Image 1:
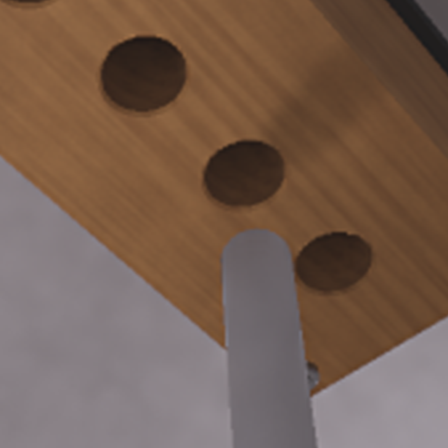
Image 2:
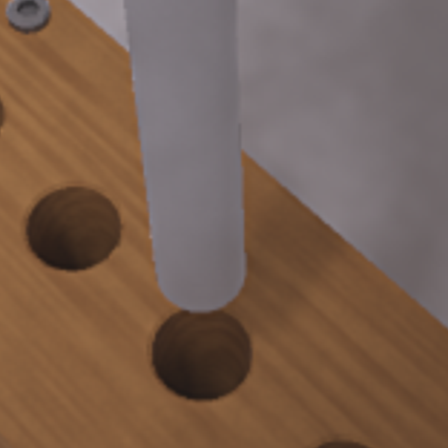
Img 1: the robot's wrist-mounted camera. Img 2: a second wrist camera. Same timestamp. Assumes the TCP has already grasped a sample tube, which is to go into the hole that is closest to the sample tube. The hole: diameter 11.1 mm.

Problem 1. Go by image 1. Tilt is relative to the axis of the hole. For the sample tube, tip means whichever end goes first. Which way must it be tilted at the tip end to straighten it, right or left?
left
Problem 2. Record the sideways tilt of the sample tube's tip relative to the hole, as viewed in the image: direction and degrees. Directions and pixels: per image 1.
Right, 2°
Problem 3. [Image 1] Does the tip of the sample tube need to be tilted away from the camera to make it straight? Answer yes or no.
no
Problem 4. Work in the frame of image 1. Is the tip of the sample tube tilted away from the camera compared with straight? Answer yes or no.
yes
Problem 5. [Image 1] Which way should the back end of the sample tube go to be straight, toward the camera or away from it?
Away from the camera, by 6°.
